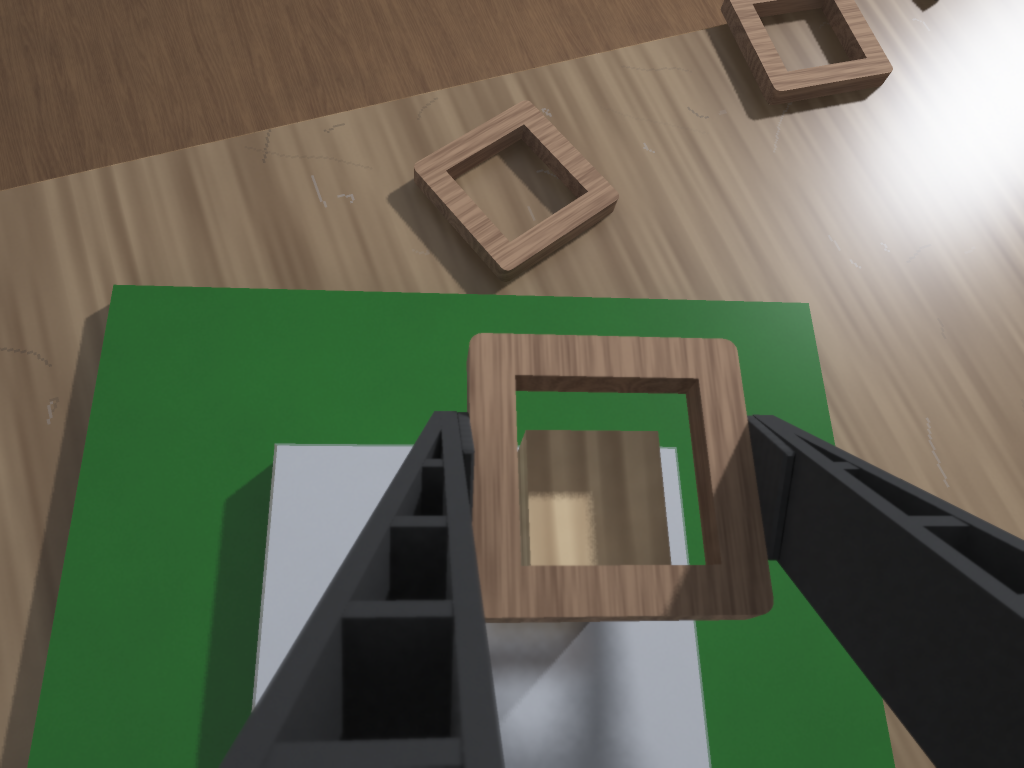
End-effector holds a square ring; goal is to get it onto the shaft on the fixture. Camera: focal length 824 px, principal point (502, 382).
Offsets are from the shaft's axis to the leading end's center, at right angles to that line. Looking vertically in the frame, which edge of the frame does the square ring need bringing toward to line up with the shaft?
The bottom edge

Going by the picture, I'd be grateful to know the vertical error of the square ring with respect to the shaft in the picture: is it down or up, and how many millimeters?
Up, 1.1 mm
